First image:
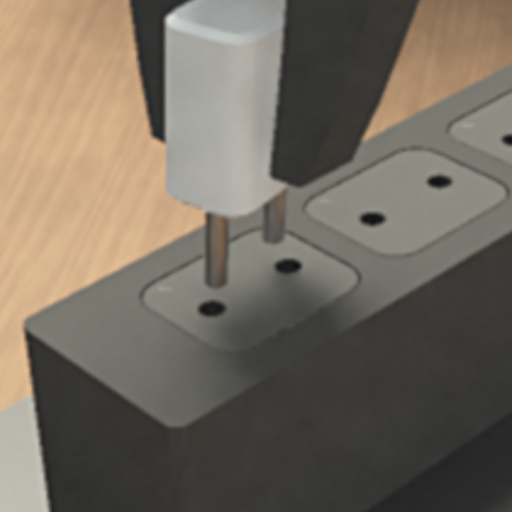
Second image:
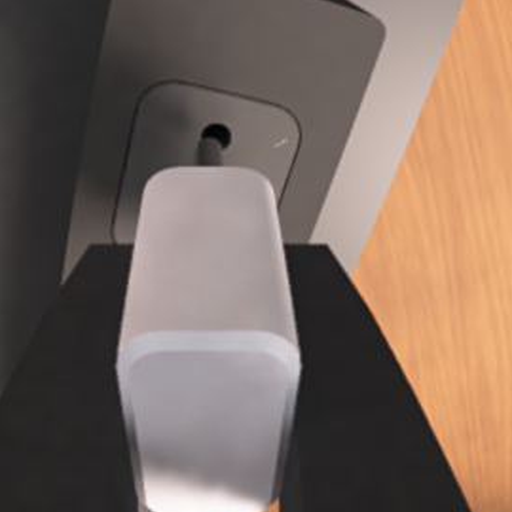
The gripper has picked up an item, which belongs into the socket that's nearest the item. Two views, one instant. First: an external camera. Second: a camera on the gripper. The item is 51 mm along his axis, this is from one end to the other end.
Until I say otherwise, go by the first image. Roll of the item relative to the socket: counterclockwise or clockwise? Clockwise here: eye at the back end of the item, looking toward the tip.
Counterclockwise
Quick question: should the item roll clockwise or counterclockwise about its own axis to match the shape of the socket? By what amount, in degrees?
Clockwise, 14.3 degrees
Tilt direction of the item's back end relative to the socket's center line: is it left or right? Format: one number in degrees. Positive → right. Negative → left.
+4.0
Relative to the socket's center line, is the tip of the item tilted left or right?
Left
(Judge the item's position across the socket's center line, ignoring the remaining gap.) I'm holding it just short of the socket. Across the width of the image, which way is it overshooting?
To the left.
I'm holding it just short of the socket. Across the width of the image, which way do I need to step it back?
To the right.
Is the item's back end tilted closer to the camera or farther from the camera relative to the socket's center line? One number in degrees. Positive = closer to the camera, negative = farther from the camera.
-2.9
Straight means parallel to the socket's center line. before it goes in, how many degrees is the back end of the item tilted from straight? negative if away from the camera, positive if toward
-2.9°
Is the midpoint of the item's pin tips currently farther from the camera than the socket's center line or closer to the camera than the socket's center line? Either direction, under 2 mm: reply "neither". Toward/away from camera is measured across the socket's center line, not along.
neither
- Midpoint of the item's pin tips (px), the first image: [244, 261]
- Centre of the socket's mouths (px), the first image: [250, 287]
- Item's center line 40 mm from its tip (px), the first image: [251, 58]
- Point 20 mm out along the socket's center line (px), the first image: [246, 193]
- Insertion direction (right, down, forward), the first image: [0.05, 0.82, 0.57]
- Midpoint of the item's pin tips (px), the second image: [208, 199]
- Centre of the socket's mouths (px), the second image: [202, 186]
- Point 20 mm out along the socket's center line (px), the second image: [205, 242]
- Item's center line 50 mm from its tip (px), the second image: [208, 440]
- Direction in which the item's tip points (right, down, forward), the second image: [0.00, -0.67, 0.74]
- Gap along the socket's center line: 5 mm
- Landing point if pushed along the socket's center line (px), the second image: [207, 185]
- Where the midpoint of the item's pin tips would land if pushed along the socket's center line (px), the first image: [246, 285]
